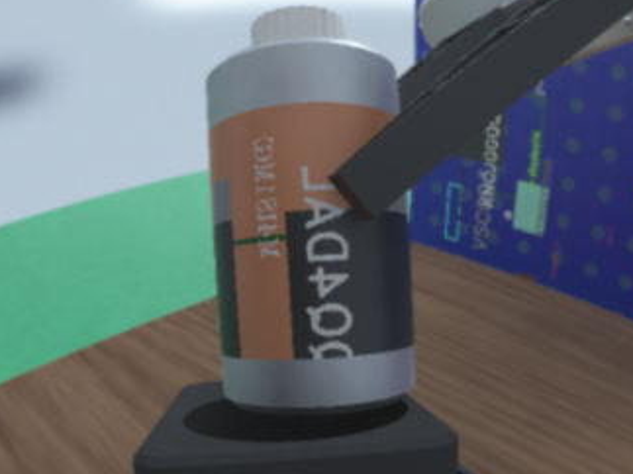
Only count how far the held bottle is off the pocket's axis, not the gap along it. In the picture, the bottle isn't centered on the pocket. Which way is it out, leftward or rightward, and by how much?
Rightward, 5 mm
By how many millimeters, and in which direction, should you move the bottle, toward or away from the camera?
13 mm toward the camera
